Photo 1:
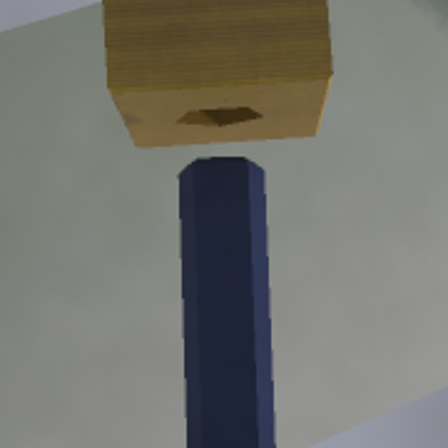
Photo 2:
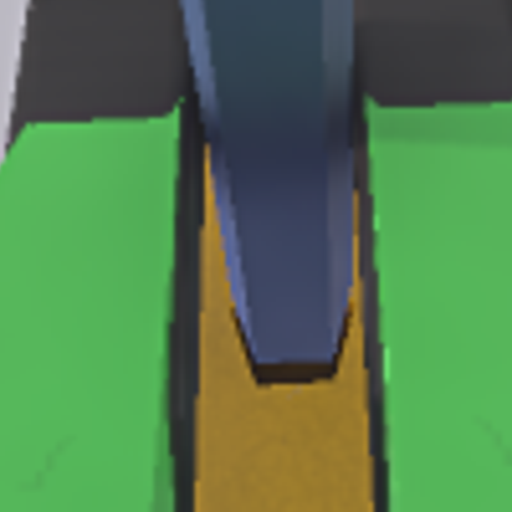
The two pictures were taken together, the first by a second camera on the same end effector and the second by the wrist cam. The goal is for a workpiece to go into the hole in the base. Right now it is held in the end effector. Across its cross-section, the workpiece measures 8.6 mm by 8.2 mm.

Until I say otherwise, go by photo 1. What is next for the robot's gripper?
It's lined up and straight, so slide it straight in.
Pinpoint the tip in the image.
[221, 163]
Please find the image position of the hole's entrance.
[219, 117]
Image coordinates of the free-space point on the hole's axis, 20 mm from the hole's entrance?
[233, 318]
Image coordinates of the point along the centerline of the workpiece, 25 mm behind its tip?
[230, 418]
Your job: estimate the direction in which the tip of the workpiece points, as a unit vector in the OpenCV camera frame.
[-0.04, -0.99, 0.13]
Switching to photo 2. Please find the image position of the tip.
[292, 309]
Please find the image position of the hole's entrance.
[293, 328]
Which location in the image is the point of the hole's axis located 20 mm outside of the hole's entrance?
[277, 241]
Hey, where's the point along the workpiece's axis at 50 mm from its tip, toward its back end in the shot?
[271, 59]
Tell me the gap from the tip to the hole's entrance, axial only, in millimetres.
4.6 mm
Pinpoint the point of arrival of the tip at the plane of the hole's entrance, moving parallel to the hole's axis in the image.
[295, 328]
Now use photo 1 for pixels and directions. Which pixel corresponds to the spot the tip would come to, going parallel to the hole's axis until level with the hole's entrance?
[217, 117]
